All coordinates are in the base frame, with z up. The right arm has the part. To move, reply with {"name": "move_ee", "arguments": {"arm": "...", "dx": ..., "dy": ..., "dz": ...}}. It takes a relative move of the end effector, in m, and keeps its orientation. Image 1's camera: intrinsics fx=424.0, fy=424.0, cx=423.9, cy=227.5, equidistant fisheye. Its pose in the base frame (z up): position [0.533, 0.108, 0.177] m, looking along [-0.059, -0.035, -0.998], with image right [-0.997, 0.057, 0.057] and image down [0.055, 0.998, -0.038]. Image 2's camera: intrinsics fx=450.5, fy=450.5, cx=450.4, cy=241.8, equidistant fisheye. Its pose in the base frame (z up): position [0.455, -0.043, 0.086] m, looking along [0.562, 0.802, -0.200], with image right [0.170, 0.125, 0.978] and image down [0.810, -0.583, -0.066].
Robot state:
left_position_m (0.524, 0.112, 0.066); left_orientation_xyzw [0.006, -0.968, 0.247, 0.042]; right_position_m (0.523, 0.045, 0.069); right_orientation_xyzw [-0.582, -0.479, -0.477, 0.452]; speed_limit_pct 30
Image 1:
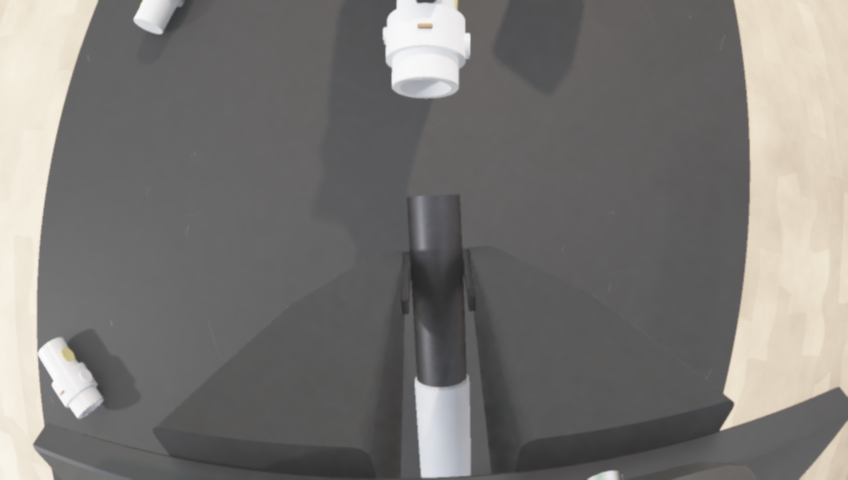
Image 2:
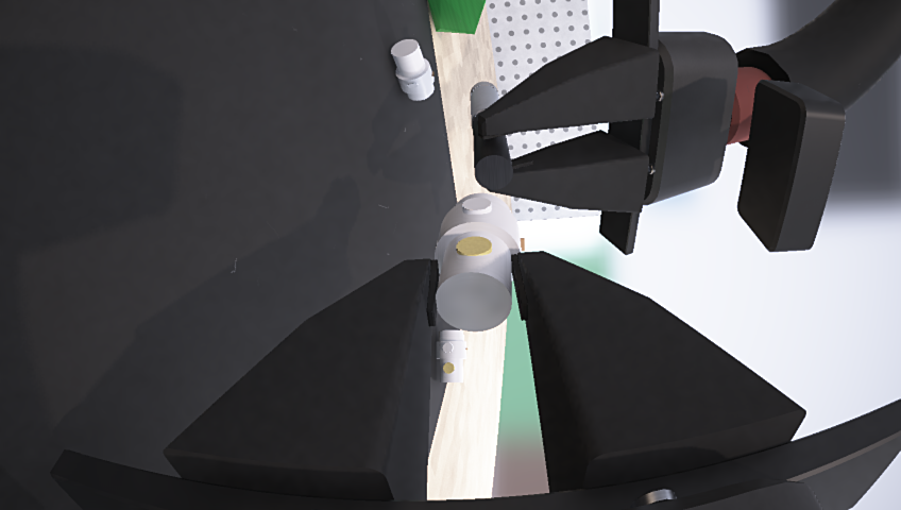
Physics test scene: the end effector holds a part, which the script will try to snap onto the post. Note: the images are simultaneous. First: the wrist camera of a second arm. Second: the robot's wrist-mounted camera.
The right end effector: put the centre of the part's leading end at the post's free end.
{"name": "move_ee", "arguments": {"arm": "right", "dx": 0.000, "dy": 0.030, "dz": 0.002}}
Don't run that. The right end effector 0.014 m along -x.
{"name": "move_ee", "arguments": {"arm": "right", "dx": -0.014, "dy": 0.000, "dz": 0.000}}
